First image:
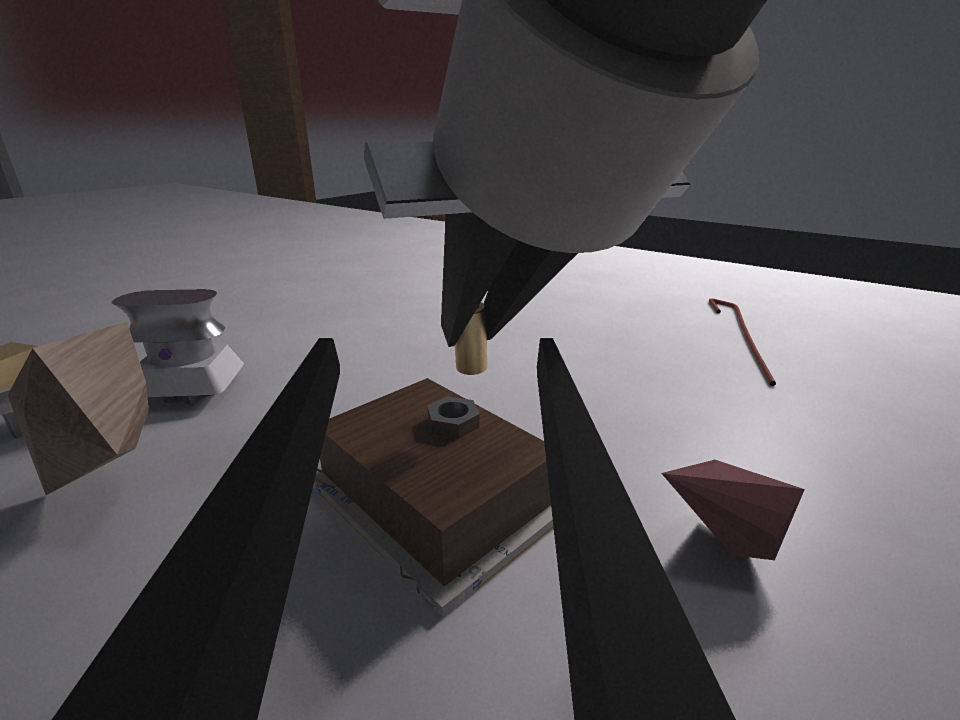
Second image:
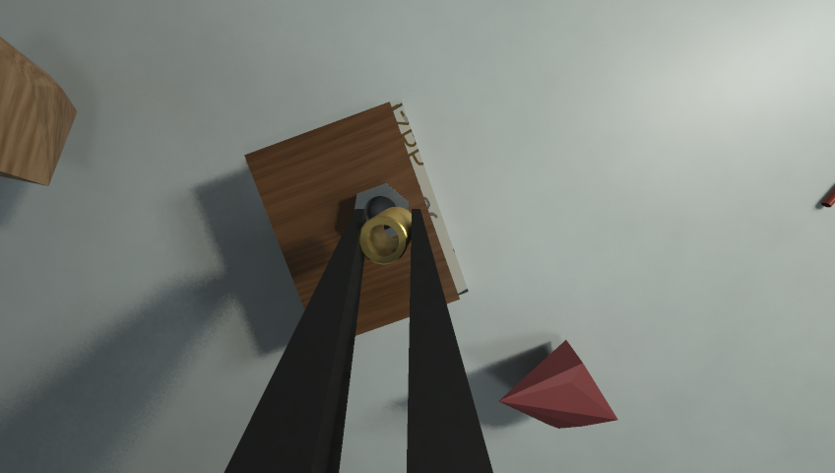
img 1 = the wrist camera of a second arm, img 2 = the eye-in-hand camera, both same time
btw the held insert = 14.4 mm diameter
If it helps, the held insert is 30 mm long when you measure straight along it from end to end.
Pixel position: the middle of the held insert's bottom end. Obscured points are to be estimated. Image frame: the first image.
(471,366)

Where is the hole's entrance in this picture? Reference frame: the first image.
(453,409)

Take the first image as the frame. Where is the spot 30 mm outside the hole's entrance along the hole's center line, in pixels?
(451,352)

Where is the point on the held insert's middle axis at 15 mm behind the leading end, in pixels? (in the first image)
(470,337)

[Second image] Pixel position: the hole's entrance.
(380,213)

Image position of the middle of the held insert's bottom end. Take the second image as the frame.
(396,226)

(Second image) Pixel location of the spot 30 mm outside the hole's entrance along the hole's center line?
(372,216)

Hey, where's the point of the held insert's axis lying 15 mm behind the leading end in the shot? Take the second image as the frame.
(390,232)

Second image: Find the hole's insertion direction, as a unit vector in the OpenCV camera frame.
[0.00, -0.08, 1.00]

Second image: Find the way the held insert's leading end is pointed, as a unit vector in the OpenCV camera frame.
[0.08, -0.14, 0.99]

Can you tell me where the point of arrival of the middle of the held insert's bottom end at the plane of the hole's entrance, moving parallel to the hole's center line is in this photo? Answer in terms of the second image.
(399,221)

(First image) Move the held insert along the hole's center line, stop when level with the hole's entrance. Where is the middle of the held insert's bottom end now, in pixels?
(471,409)

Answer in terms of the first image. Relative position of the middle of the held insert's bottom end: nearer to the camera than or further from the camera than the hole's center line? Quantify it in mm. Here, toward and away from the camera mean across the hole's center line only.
0.4 mm nearer

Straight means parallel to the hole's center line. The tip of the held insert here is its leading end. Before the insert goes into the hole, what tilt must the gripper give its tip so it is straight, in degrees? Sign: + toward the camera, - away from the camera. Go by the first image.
+5°

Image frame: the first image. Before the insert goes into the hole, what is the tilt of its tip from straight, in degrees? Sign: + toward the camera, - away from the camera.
-5°

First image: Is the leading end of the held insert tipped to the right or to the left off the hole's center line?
Right

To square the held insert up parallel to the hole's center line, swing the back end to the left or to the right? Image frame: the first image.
Right
